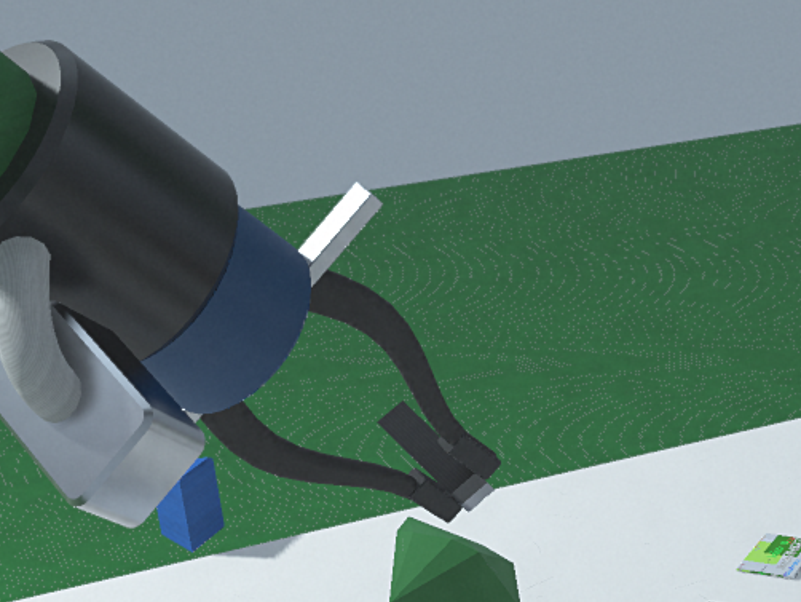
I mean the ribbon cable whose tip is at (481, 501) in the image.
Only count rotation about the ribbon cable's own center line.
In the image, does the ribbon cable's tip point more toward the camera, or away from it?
toward
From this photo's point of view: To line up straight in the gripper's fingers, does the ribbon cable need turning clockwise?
no
